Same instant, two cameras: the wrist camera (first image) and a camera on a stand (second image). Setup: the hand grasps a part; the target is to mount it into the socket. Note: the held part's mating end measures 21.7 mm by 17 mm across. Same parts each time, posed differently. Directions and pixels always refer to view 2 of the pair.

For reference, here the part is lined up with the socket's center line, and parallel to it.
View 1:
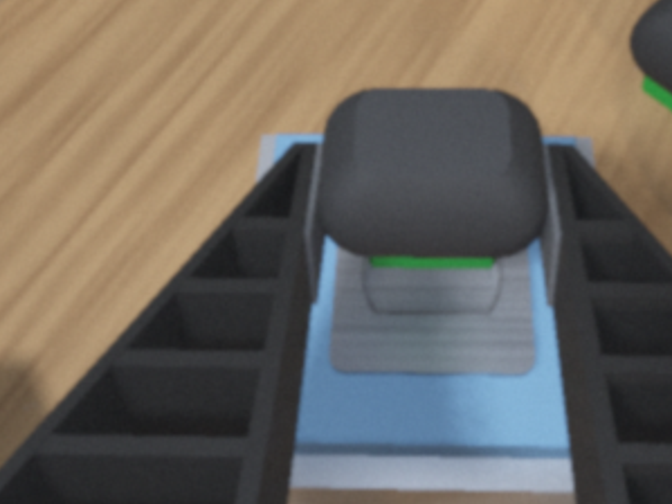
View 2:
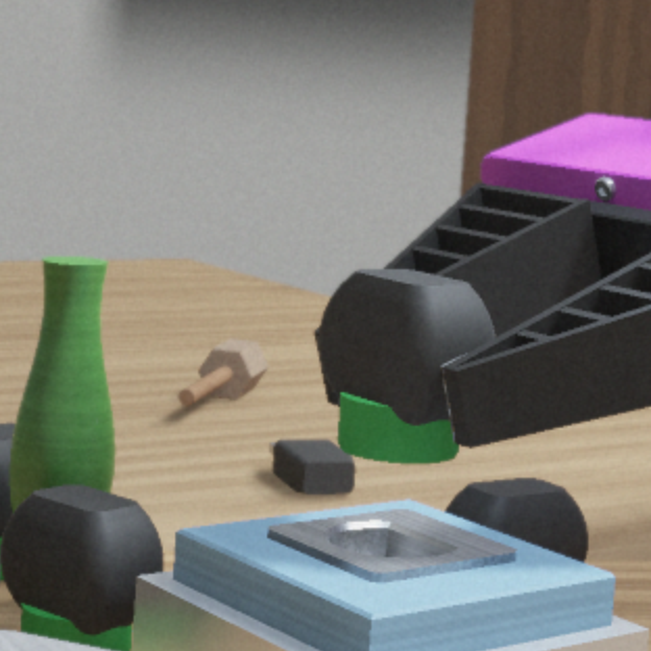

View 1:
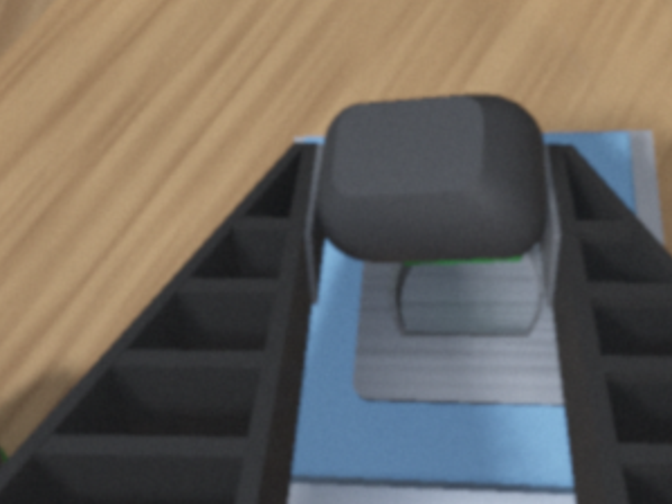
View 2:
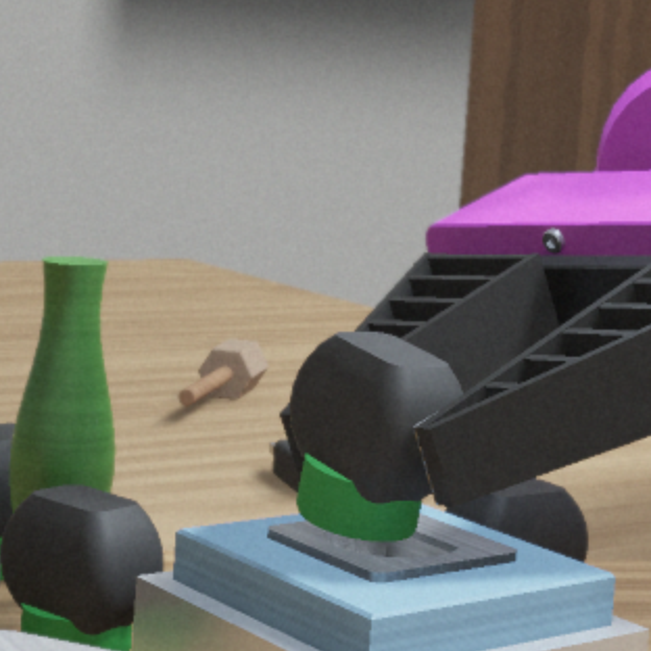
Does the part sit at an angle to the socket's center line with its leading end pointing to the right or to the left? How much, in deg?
Left, 7 degrees
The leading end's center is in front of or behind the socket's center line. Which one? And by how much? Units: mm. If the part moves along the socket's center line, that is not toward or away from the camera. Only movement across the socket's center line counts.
In front, 5.0 mm
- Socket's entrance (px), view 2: [392, 538]

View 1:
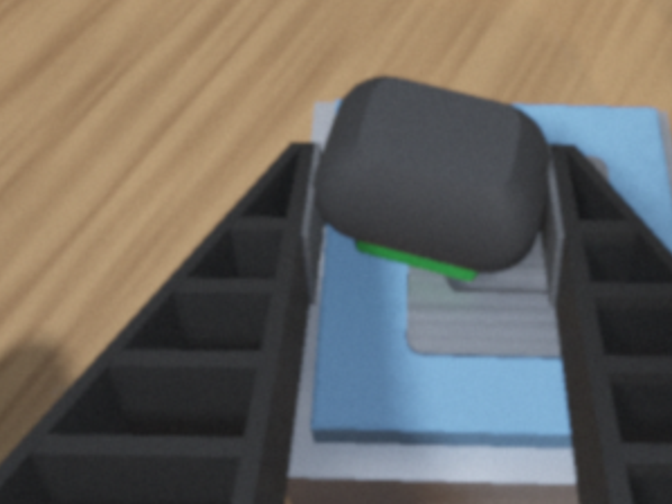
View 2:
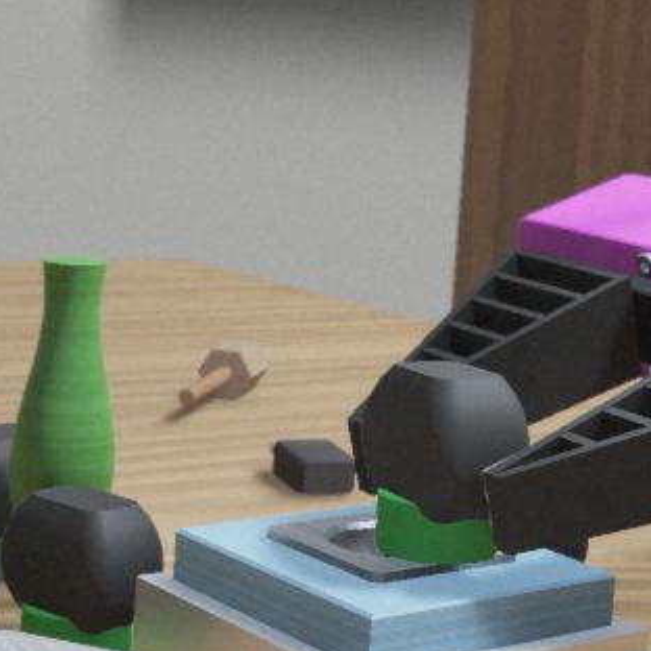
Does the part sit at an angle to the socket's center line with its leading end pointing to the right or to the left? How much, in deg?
Right, 2 degrees
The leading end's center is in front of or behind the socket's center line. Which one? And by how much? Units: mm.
In front, 11.6 mm
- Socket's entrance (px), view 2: [392, 538]

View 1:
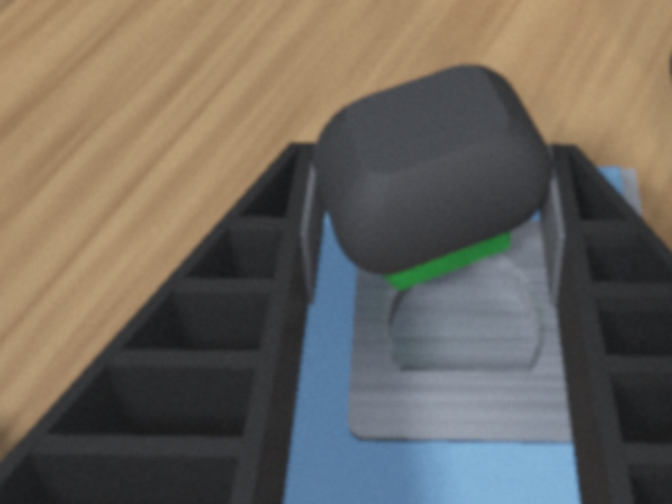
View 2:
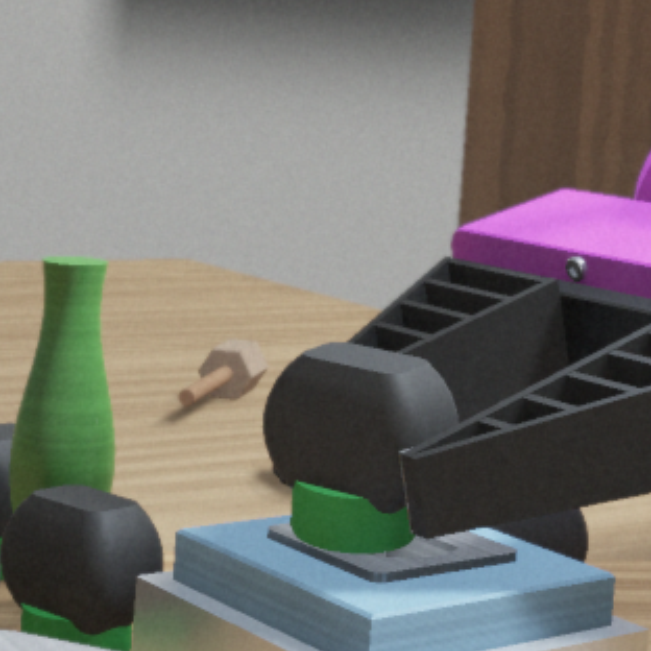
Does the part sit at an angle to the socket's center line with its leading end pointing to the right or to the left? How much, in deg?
0 degrees
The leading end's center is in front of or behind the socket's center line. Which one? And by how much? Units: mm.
In front, 10.0 mm
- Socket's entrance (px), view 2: [392, 538]

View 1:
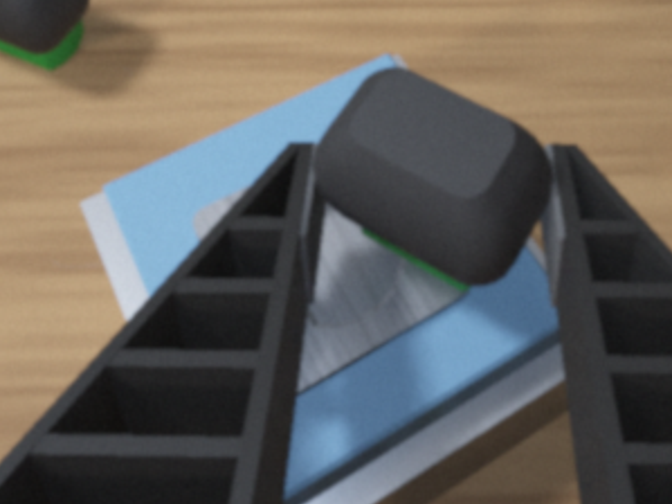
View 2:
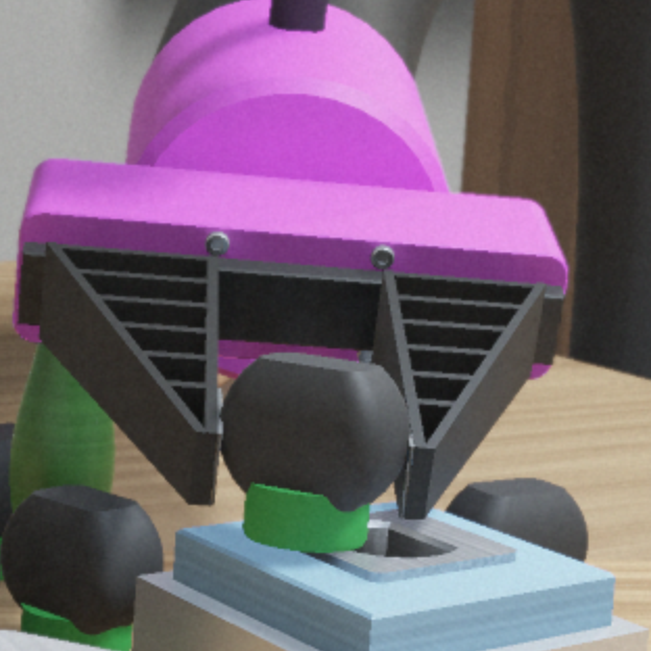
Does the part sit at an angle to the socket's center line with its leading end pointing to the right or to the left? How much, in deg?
Left, 1 degree
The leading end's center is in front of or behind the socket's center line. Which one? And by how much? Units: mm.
In front, 5.0 mm
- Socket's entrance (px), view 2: [392, 538]

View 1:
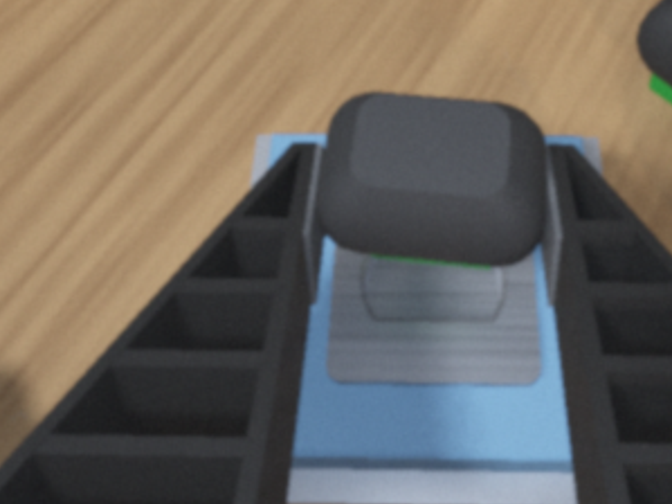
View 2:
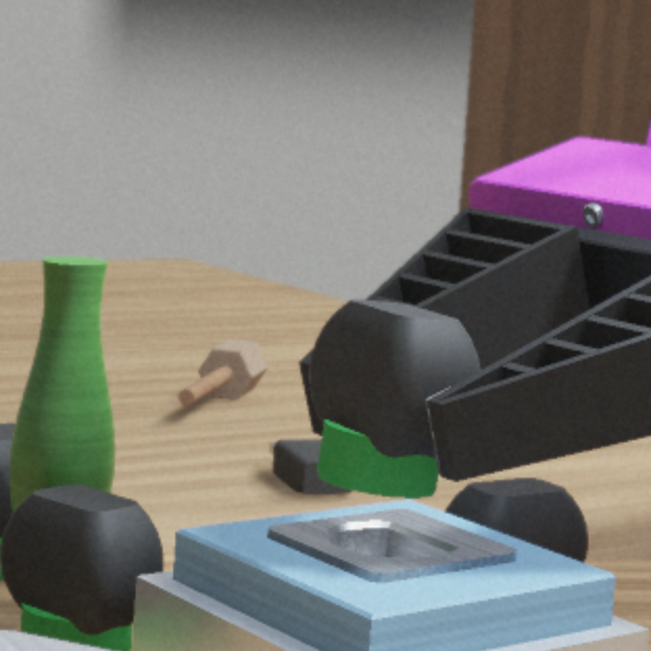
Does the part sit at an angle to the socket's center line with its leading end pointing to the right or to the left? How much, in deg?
Left, 4 degrees
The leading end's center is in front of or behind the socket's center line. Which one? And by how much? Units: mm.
In front, 2.5 mm
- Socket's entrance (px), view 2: [392, 538]
